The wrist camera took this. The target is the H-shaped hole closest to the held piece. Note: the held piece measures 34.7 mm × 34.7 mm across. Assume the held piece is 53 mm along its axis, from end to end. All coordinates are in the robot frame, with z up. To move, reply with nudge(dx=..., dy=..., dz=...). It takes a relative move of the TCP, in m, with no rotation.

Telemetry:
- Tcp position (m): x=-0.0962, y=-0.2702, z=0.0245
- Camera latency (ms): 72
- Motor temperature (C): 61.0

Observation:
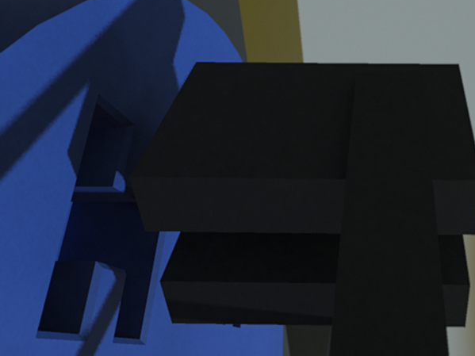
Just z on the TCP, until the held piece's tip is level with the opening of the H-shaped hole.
nudge(dx=0.0000, dy=0.0000, dz=-0.0096)

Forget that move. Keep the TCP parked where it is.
nudge(dx=0.0000, dy=0.0000, dz=0.0000)
